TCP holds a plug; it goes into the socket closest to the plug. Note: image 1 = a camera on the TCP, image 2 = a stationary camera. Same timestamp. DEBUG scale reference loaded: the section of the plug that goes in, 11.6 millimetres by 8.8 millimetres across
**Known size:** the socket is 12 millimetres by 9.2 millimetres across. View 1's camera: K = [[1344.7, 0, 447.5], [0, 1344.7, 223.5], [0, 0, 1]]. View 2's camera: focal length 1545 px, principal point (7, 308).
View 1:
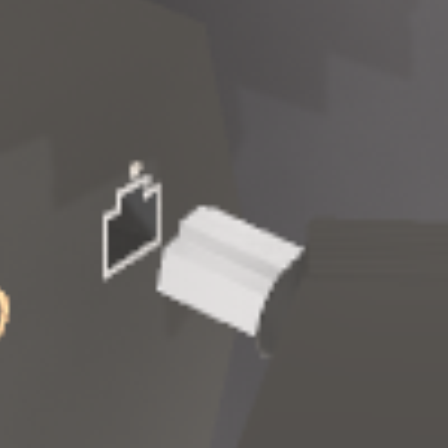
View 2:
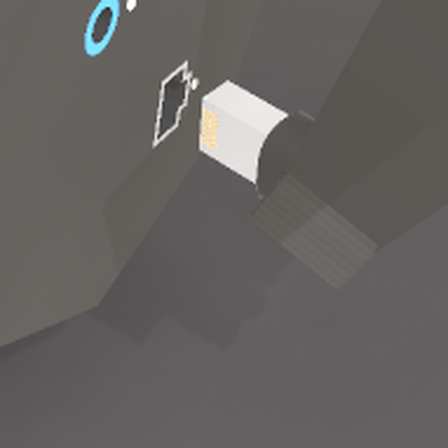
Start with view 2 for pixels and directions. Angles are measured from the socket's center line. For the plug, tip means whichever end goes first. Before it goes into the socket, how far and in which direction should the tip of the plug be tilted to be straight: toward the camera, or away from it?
9° toward the camera
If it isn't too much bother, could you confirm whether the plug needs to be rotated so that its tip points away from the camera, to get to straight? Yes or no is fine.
No
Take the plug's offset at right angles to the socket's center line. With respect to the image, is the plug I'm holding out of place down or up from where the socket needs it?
up
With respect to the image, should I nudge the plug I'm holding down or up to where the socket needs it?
down
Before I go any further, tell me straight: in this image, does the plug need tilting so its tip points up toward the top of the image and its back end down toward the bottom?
No
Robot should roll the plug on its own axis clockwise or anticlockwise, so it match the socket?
clockwise
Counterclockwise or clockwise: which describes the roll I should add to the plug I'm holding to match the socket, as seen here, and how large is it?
Clockwise, 8°.
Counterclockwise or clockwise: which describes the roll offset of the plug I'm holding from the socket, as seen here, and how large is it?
Counterclockwise, 8°.
